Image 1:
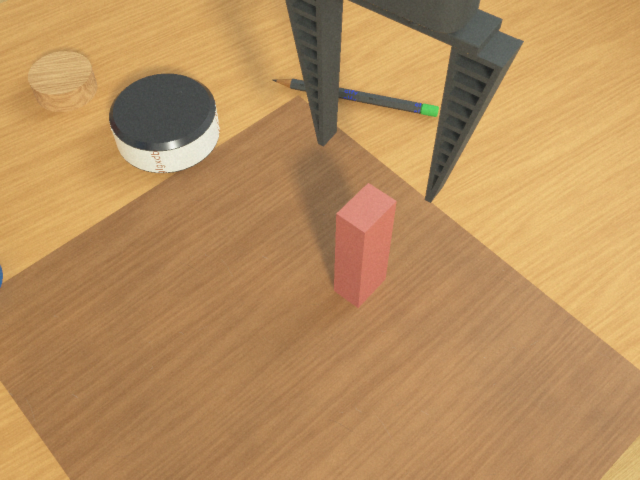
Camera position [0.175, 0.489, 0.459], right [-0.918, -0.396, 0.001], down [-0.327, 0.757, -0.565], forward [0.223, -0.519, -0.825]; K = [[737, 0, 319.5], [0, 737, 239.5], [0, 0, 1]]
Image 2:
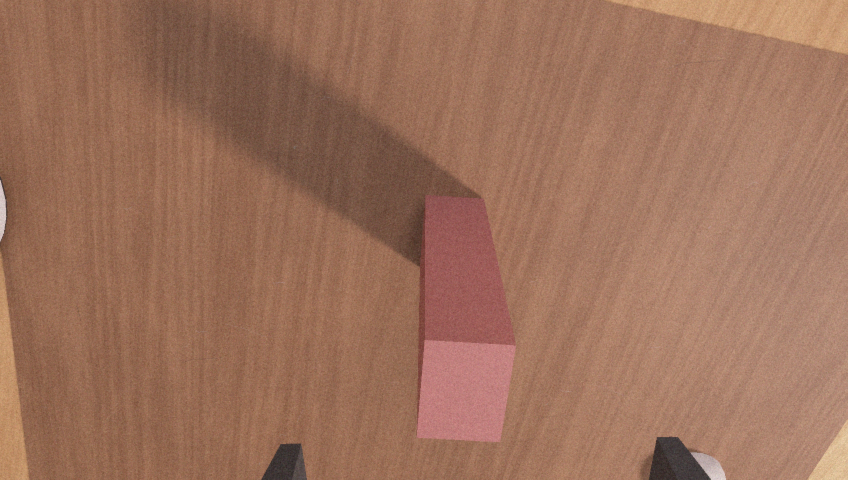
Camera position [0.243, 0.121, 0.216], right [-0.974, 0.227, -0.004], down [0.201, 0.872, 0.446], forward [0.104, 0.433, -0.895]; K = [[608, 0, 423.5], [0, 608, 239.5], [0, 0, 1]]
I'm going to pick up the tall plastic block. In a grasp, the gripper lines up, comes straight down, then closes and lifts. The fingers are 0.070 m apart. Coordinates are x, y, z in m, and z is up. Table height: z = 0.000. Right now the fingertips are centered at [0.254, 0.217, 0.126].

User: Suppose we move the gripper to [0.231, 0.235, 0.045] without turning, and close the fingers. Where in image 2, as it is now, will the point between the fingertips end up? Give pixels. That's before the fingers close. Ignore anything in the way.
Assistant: [538, 302]

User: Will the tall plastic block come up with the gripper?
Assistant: No

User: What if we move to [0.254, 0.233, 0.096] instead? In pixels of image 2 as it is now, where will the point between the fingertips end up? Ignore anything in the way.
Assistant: [481, 421]

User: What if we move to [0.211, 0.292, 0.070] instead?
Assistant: [635, 474]

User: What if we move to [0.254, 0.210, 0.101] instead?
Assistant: [464, 364]

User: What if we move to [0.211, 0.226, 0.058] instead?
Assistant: [607, 288]

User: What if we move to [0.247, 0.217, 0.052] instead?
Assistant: [482, 276]

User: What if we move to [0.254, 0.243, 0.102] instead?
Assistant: [490, 468]

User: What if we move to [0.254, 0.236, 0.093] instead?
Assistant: [482, 421]
